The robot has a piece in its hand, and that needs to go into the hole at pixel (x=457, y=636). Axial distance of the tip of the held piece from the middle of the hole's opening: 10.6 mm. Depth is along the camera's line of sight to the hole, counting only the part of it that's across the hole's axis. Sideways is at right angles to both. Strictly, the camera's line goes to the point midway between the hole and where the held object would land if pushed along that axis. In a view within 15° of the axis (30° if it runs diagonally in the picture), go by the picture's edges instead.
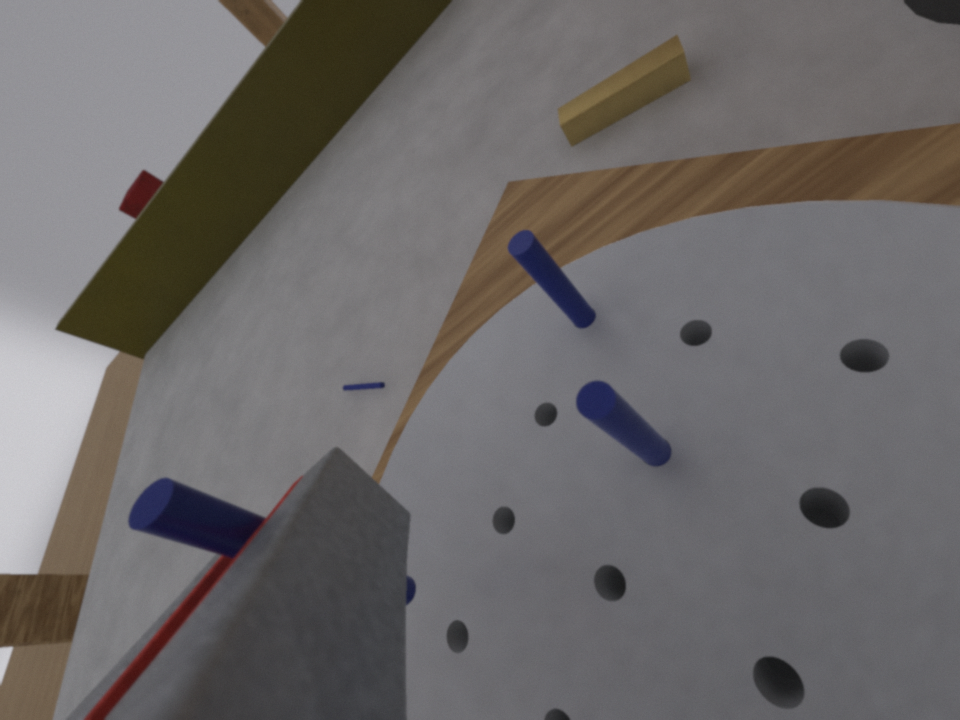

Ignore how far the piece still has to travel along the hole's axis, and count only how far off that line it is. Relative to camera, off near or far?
Far

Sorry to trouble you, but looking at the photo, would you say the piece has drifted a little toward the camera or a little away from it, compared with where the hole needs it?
away

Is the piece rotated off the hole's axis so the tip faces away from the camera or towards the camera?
Away

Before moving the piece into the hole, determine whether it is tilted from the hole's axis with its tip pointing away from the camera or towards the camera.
Away

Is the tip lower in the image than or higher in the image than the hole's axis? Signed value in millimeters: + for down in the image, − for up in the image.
-7.4

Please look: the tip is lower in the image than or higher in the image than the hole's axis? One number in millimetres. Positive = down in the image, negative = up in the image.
-7.4

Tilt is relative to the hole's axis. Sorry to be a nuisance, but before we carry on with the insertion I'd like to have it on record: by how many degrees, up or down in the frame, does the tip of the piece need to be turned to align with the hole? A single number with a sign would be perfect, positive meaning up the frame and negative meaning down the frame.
+8°

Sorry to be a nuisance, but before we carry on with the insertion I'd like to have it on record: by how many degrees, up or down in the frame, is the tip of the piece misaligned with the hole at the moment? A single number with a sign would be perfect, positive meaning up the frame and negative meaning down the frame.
-8°

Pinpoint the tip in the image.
(403, 590)

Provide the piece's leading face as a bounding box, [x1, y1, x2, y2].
[391, 575, 416, 606]

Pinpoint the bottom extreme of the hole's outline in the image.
(457, 653)

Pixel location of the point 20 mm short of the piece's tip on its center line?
(330, 565)

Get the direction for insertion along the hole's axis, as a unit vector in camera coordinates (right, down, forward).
[0.57, 0.39, 0.72]

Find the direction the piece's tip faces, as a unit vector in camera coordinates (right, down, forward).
[0.36, 0.58, 0.73]

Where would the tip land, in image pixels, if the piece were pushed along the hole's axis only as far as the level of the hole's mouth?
(443, 589)
